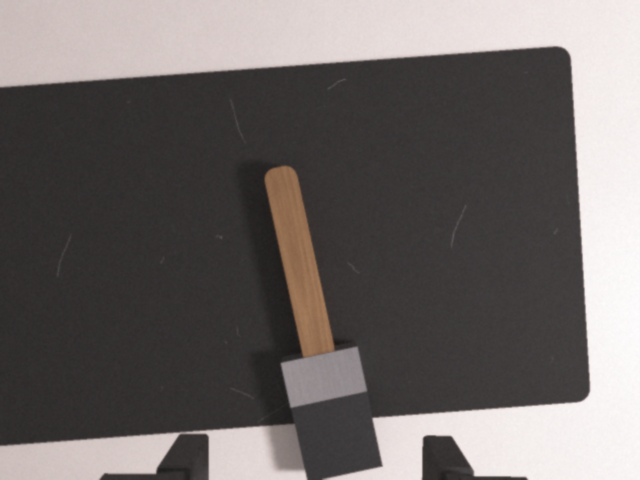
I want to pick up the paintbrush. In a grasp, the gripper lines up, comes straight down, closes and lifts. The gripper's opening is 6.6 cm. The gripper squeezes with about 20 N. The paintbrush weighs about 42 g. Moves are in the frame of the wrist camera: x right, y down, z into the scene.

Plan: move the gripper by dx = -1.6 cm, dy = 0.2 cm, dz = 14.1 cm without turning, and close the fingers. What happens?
A finger hits the paintbrush on the way in.
